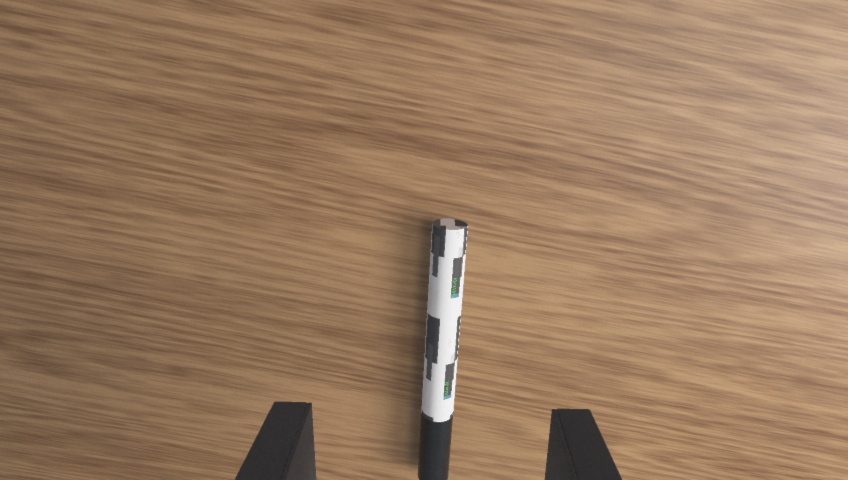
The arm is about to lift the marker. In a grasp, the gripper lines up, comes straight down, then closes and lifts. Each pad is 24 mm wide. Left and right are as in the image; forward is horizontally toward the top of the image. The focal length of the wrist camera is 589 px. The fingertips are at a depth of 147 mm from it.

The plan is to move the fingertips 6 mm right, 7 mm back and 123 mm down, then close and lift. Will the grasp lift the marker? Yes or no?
No
